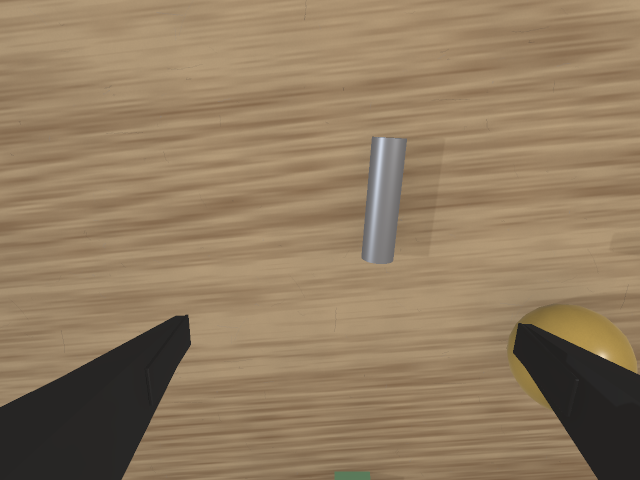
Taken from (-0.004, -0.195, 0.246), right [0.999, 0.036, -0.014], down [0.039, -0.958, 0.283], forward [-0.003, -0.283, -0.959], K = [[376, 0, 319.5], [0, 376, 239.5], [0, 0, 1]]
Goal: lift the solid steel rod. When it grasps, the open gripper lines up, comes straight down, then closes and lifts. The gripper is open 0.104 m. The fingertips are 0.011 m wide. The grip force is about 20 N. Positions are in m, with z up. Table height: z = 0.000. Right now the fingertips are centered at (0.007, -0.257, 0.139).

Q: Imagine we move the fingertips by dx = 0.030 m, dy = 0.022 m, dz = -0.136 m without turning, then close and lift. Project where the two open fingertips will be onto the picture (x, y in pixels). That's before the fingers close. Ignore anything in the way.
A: (306, 195) and (466, 198)

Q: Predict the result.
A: It's held firmly, and lifts cleanly.

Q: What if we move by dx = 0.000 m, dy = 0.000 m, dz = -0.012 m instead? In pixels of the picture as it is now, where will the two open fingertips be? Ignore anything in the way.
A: (200, 311) and (496, 319)

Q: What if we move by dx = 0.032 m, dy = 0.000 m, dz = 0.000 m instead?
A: (289, 333) and (615, 341)

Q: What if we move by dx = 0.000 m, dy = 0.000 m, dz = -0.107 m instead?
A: (252, 237) and (427, 241)
